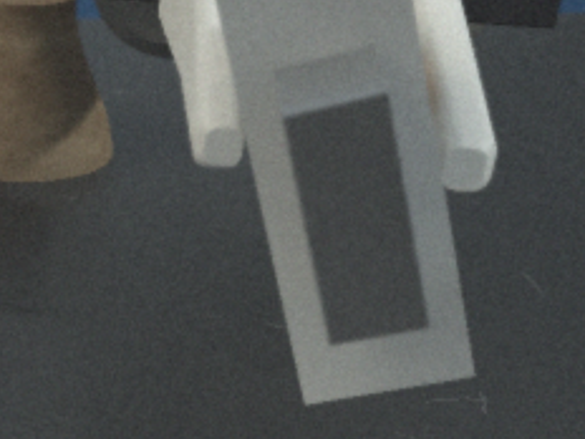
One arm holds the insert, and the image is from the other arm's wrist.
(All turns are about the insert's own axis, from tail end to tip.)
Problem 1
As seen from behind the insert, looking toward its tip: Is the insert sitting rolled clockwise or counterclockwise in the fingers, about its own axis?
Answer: Clockwise
